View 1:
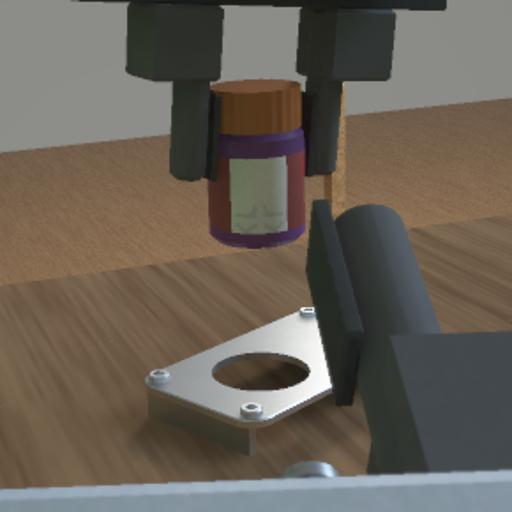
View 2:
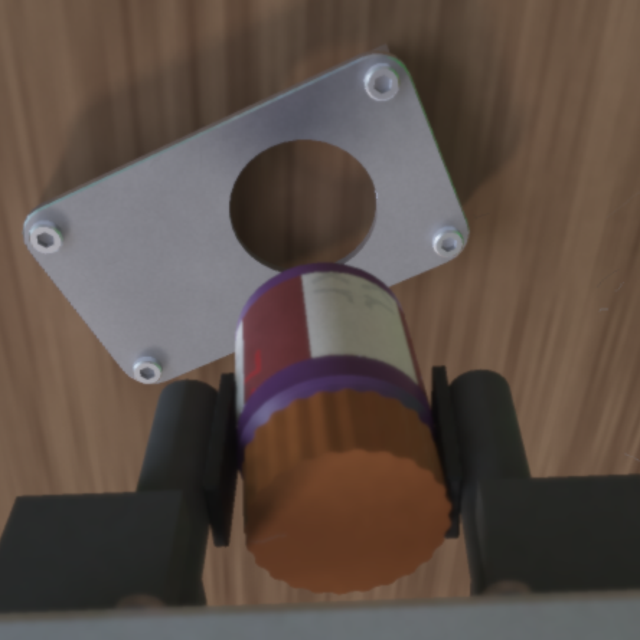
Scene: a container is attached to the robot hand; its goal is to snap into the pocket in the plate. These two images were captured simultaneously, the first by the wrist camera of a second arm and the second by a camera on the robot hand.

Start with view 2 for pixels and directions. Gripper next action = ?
It's lined up and straight, so push it straight in.
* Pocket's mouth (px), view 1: (260, 371)
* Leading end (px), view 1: (257, 236)
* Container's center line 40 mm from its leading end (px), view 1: (253, 105)
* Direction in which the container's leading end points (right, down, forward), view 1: [0.05, 0.96, 0.28]
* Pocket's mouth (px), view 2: (304, 210)
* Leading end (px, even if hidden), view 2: (321, 330)
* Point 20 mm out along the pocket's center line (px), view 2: (311, 259)
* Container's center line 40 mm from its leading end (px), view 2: (344, 496)
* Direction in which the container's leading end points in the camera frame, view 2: [-0.13, -0.63, 0.77]
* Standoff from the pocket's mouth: 43.6 mm
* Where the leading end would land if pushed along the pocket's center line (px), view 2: (304, 211)
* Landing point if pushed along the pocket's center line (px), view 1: (260, 370)

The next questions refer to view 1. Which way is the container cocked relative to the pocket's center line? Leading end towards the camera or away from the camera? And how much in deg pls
0°
